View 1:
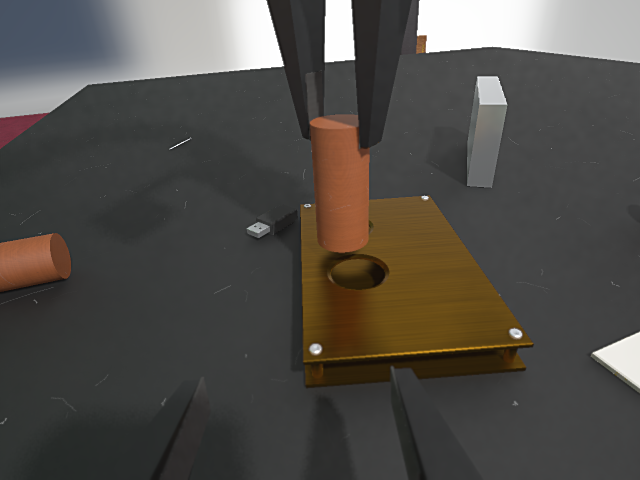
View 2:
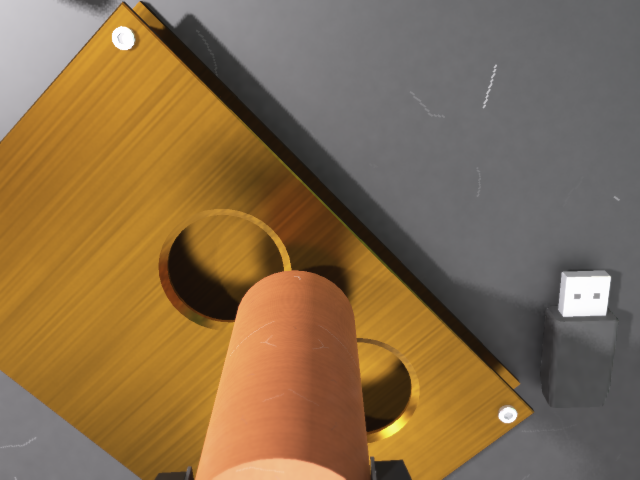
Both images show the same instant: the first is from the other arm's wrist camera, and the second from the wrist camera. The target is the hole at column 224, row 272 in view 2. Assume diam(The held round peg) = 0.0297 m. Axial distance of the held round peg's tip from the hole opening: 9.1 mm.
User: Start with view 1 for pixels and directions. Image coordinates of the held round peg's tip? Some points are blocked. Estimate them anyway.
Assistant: (342, 238)
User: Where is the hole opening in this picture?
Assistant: (357, 270)
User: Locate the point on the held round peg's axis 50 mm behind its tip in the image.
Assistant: (340, 155)
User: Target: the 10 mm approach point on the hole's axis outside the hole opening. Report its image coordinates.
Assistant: (357, 255)
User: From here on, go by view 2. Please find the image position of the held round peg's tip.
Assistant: (295, 324)
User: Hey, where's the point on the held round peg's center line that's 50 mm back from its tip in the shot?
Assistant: (285, 459)
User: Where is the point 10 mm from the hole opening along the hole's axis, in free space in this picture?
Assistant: (218, 288)
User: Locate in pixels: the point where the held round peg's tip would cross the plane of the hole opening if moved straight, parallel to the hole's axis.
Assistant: (297, 308)
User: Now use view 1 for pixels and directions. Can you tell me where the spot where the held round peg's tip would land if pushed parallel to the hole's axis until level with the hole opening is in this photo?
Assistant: (343, 251)
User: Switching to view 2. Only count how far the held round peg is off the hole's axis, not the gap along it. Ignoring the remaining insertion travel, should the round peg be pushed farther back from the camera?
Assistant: No.
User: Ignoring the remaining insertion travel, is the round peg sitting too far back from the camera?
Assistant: Yes.
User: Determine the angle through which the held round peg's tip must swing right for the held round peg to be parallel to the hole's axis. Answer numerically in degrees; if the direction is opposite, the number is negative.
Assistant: 1
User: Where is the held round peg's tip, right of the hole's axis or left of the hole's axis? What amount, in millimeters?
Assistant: Right, 20.3 mm
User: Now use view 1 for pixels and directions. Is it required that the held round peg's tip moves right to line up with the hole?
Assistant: Yes
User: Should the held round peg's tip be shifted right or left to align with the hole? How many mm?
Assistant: Right, 8.3 mm
